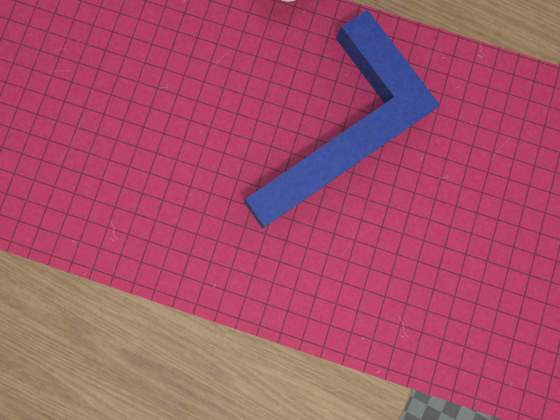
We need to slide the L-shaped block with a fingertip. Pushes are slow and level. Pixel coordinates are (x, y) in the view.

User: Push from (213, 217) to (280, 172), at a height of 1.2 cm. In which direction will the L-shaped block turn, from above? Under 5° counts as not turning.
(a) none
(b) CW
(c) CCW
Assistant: a
